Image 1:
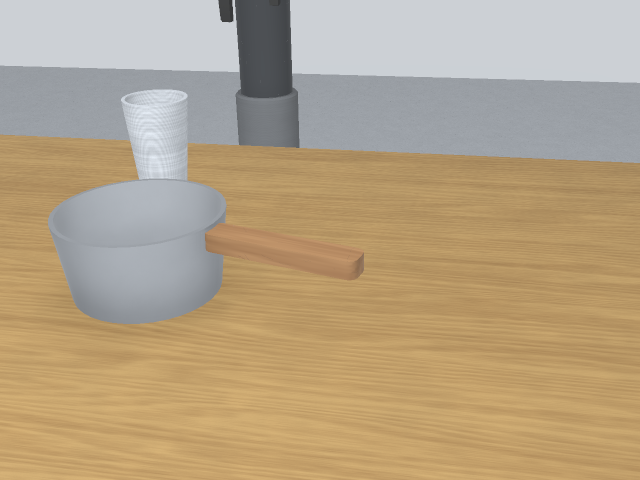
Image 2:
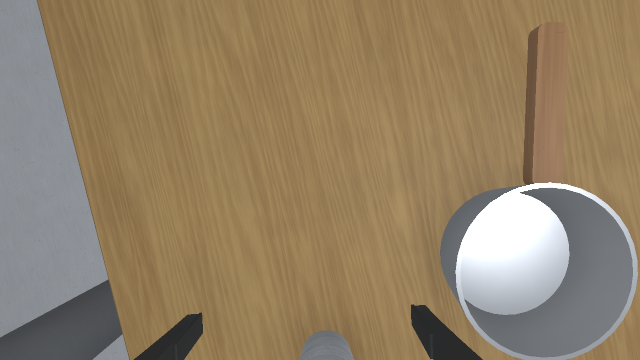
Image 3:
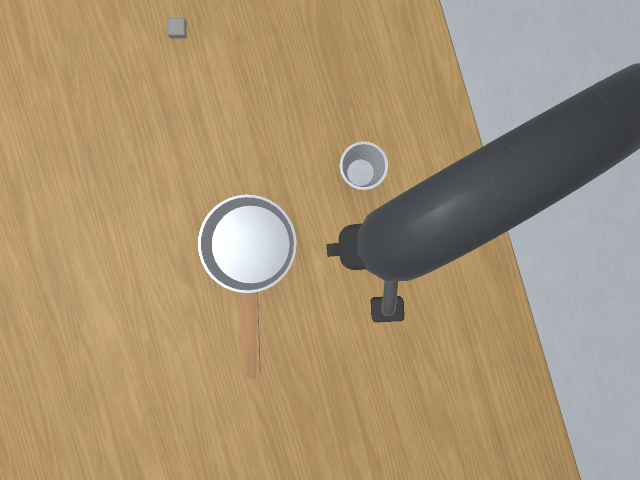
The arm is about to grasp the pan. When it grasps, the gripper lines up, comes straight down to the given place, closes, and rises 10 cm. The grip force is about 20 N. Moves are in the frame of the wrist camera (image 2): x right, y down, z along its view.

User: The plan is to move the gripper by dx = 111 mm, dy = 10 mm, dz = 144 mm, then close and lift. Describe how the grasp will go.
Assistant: It's held firmly, and lifts cleanly.
